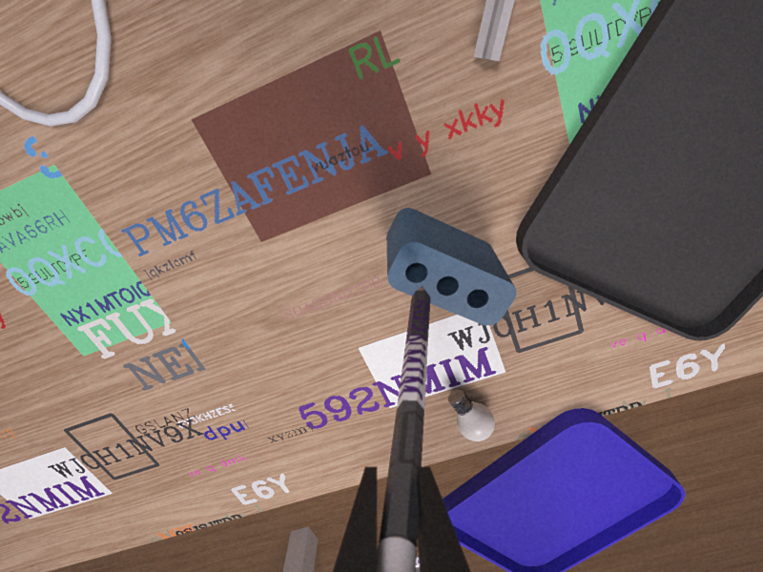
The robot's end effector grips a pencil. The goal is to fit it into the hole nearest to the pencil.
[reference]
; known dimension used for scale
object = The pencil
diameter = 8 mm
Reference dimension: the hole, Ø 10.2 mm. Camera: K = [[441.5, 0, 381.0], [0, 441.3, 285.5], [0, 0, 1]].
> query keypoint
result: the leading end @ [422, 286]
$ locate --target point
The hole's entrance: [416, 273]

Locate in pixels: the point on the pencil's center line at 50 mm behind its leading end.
[415, 354]
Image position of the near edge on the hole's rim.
[414, 262]
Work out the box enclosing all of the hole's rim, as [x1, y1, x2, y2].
[405, 262, 427, 283]
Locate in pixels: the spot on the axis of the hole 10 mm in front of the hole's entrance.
[418, 283]
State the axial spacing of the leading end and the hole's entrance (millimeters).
9.1 mm
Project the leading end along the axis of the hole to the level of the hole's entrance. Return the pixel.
[420, 277]
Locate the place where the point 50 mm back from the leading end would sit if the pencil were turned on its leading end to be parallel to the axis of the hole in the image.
[434, 355]
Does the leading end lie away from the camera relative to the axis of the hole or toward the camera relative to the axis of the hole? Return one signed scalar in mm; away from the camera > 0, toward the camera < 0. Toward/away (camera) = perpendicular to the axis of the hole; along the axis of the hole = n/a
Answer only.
2.6
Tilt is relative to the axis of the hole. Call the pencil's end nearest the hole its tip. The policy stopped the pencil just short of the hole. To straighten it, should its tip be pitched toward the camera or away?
Its tip should be pitched toward the camera.
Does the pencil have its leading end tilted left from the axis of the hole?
no
